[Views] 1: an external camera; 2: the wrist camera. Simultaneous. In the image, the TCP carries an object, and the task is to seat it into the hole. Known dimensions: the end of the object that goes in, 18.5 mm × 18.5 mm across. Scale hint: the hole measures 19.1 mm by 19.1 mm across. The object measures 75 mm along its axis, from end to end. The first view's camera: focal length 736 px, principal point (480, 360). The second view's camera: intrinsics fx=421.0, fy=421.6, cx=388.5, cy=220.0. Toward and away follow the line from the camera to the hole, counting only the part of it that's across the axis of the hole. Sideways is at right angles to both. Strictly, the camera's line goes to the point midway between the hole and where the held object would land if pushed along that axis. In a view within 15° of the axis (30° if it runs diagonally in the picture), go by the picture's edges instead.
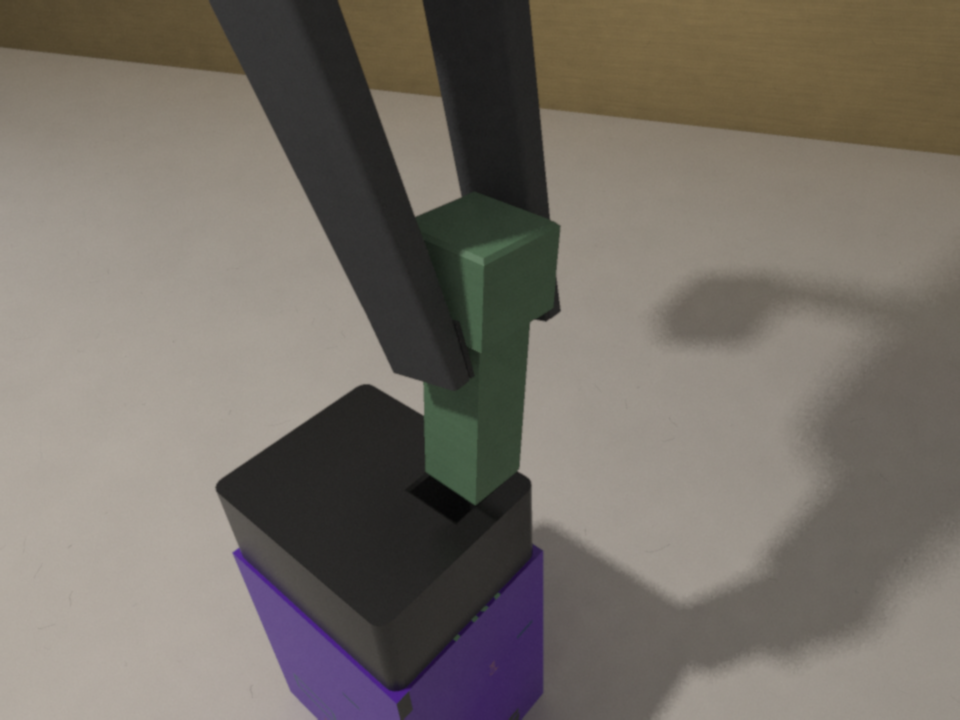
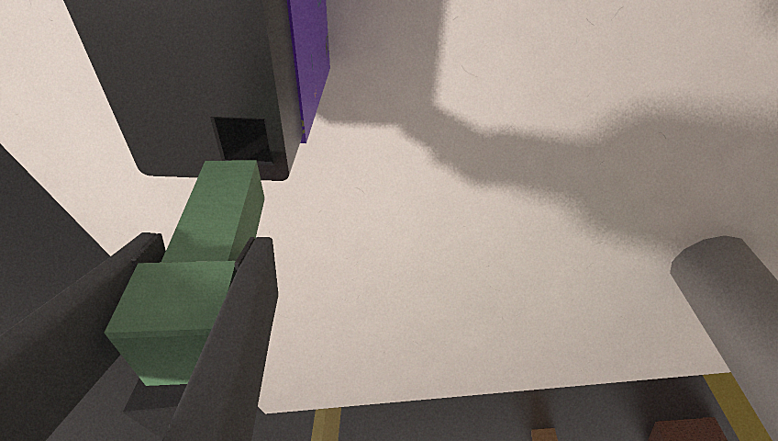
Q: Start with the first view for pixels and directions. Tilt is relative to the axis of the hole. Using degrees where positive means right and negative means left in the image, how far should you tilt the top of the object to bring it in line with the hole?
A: -5°

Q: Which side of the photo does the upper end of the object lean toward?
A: The right.

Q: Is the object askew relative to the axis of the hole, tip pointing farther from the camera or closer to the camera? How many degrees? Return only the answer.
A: closer, 2 degrees

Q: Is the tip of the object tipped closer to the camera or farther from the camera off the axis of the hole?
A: closer

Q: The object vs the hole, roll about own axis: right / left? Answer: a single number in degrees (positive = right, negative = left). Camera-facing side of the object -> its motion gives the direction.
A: 0

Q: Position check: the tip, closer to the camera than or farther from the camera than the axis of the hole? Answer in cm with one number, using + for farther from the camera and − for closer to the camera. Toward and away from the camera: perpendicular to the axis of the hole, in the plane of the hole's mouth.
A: -0.71

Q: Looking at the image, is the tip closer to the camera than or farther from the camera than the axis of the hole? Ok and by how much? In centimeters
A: closer, 0.71 cm

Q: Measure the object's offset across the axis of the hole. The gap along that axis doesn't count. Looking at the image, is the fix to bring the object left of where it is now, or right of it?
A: The fix is to bring it left.
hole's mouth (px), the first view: (454, 485)
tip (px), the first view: (472, 471)
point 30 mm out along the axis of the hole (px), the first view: (446, 410)
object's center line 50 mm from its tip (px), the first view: (476, 320)
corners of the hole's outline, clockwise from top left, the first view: (409, 489), (453, 453), (499, 481), (456, 521)
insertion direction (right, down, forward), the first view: [0.05, 0.78, 0.62]
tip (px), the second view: (236, 179)
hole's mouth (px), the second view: (243, 141)
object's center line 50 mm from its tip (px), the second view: (203, 282)
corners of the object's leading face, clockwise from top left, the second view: (205, 160), (256, 159), (265, 197), (217, 198)
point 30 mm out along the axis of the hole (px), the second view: (218, 188)
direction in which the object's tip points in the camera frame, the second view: [-0.06, -0.69, 0.73]
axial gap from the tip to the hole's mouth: 1.29 cm
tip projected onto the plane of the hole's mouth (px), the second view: (245, 161)
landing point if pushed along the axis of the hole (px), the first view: (475, 502)

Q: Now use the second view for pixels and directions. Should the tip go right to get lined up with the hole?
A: no

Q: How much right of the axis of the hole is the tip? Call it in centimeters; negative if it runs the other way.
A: 0.41
